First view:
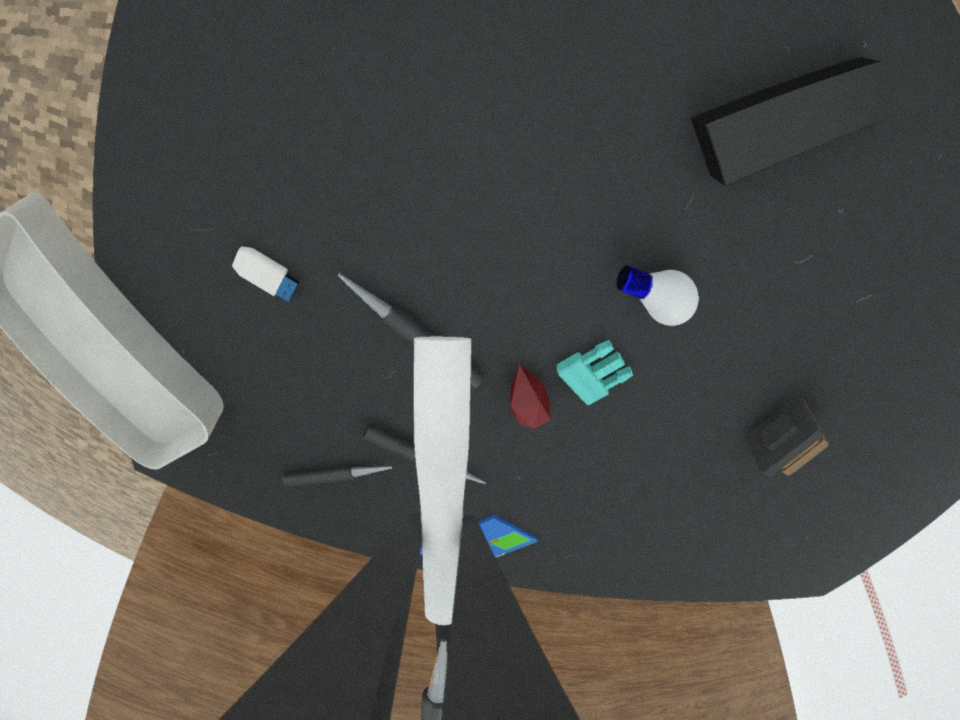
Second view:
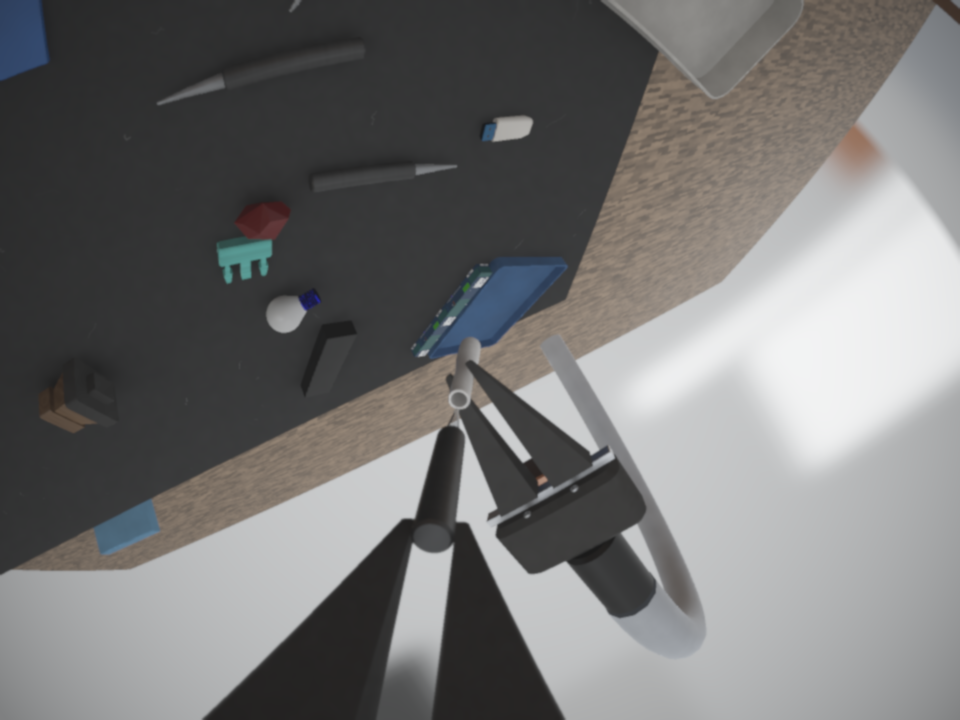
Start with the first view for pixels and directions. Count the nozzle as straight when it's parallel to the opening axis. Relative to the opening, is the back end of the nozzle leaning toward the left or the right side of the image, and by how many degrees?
Toward the left side, 5 degrees
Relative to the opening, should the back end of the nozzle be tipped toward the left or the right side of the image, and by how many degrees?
Toward the right side, 5 degrees
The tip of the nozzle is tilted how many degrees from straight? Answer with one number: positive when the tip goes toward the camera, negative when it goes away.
+5°
